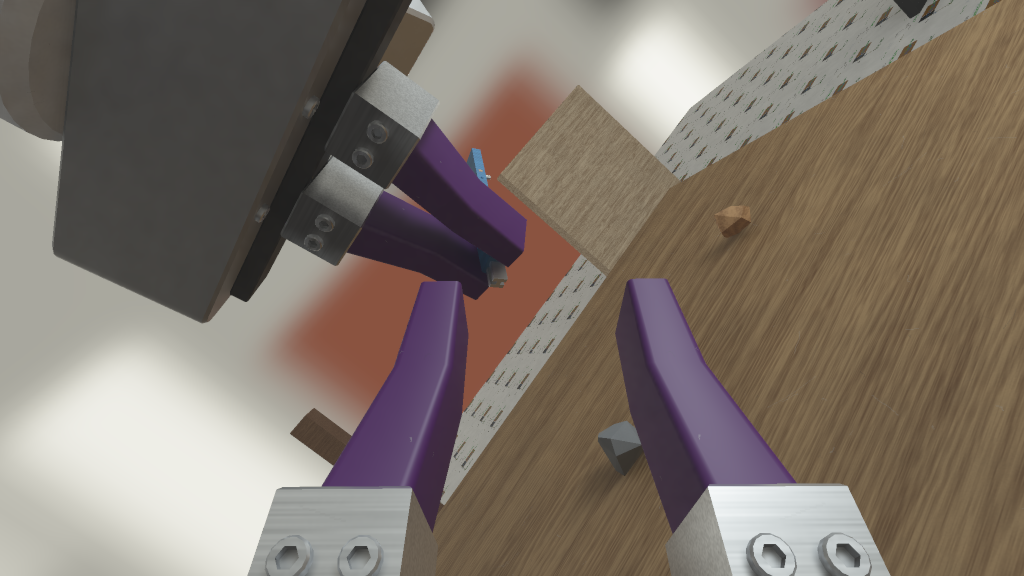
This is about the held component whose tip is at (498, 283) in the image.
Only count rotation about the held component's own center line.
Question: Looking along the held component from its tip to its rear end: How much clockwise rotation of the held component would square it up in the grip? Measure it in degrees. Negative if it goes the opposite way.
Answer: 17.2
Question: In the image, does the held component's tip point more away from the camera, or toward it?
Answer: toward
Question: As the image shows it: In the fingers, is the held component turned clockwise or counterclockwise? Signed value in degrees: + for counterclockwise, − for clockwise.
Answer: 17.2
